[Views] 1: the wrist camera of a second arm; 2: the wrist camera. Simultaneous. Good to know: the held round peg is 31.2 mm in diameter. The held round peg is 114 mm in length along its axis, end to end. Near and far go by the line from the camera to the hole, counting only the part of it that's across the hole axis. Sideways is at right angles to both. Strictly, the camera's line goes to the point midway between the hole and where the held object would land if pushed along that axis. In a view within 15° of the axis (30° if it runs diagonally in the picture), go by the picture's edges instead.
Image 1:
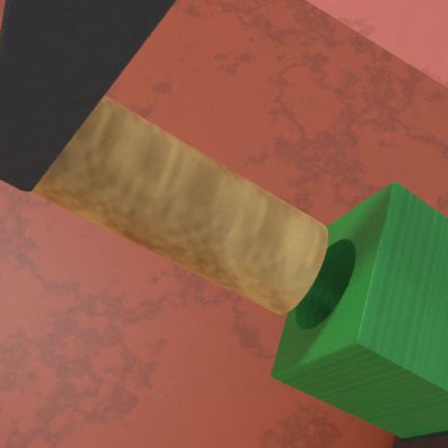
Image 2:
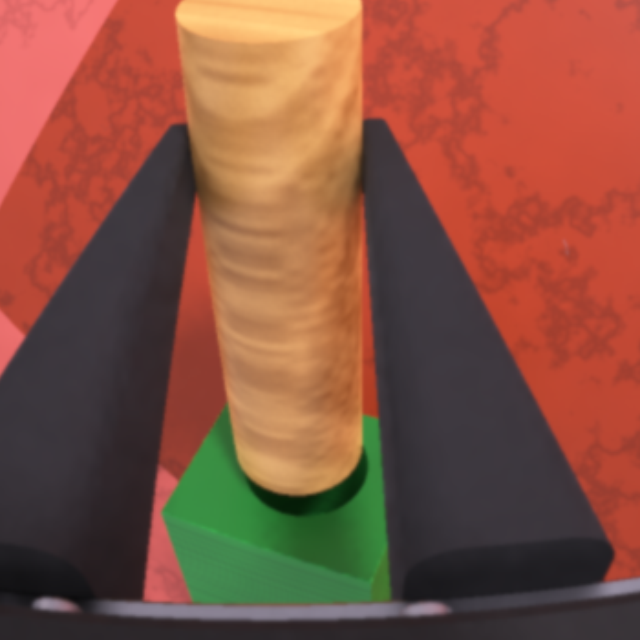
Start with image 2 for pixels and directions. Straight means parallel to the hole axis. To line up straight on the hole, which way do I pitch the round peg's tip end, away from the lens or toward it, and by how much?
Away from the lens, 1.6°
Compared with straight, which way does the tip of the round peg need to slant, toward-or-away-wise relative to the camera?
Away from the camera
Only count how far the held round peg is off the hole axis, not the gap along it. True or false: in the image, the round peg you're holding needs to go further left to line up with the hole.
False
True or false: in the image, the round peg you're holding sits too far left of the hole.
True
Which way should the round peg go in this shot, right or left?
It should go right.
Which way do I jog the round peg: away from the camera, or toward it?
away
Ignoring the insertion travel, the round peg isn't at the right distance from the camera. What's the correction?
Move it farther from the camera.
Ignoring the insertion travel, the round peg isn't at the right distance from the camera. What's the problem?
It's too close to the camera.
